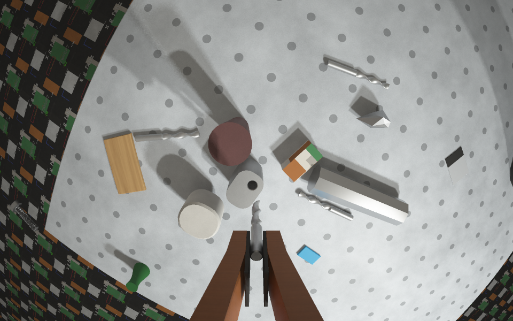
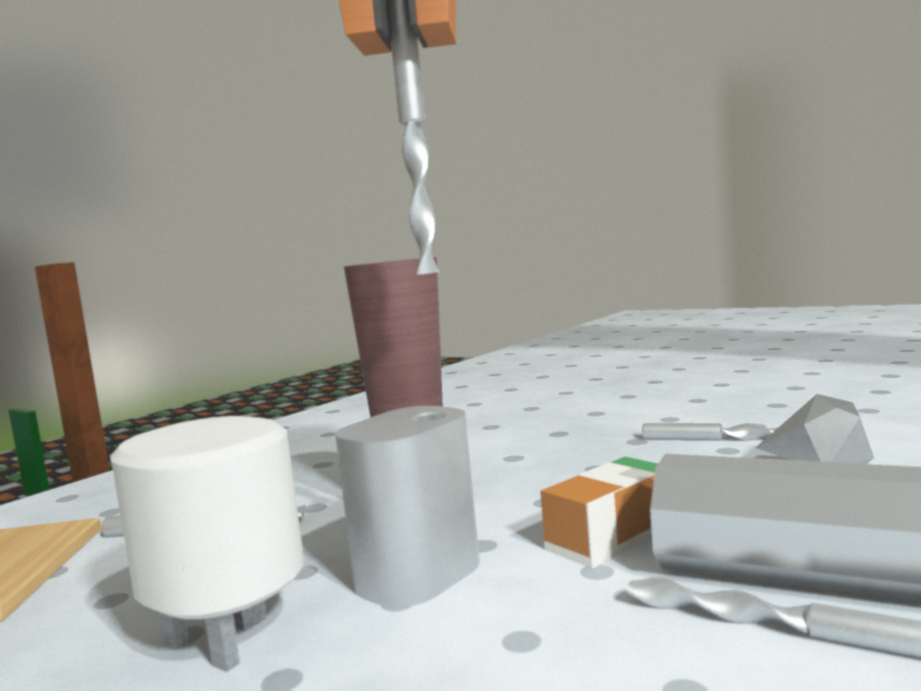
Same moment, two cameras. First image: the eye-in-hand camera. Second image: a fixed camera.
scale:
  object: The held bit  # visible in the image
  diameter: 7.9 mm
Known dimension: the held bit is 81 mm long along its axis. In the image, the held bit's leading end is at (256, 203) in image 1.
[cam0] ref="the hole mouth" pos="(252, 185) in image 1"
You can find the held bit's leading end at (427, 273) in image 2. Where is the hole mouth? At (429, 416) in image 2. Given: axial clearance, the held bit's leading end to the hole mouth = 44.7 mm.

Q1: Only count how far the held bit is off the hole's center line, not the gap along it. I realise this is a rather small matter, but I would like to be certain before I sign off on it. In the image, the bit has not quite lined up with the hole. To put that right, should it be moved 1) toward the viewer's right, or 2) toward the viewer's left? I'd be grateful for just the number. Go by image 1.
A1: 2
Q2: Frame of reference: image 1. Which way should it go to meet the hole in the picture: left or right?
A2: Left
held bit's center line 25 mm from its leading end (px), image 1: (256, 215)
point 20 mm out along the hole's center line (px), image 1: (251, 192)
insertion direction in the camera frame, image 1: [0.00, -0.25, 0.97]
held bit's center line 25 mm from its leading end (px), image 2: (419, 189)
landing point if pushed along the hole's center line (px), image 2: (442, 415)
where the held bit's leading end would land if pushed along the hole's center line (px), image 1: (256, 185)
